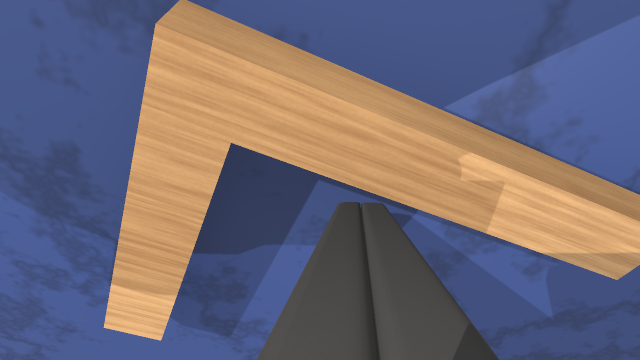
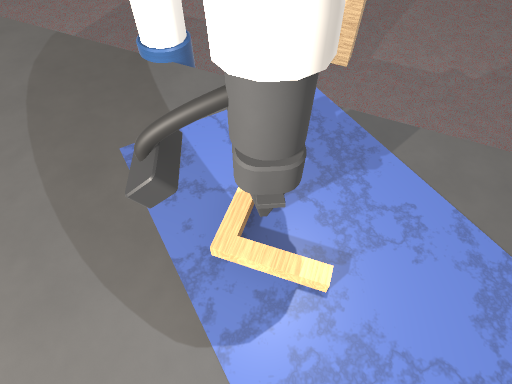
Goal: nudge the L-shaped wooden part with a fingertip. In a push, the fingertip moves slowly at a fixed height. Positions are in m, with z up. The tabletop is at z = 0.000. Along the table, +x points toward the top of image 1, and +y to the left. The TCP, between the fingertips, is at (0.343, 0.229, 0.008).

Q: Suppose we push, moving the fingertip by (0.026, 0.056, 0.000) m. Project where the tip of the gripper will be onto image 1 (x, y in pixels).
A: (142, 131)

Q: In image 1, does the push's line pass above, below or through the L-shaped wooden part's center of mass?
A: Through it

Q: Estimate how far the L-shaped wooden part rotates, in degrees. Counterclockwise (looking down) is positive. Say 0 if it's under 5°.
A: 0

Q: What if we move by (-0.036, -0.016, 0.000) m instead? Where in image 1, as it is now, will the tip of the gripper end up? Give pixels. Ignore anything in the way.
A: (399, 287)

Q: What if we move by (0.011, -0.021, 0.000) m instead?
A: (441, 182)

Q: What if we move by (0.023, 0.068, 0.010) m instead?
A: (78, 164)
